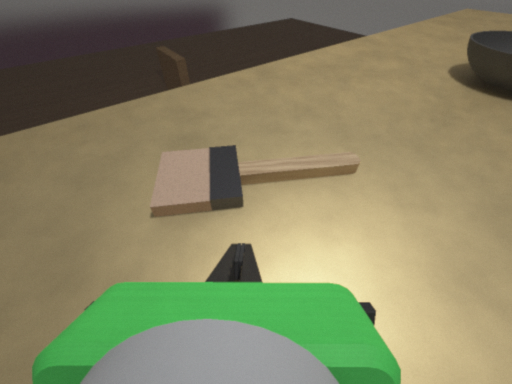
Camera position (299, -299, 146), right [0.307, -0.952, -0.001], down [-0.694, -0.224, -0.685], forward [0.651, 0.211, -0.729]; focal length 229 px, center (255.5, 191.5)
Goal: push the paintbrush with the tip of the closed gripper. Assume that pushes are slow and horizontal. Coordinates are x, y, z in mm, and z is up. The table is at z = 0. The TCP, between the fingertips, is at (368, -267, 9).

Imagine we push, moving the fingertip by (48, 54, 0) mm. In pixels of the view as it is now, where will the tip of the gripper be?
(202, 184)

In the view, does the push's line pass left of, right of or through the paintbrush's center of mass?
Left of it

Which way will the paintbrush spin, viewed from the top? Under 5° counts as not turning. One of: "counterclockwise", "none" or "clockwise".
clockwise

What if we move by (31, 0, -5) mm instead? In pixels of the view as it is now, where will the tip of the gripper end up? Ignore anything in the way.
(255, 220)
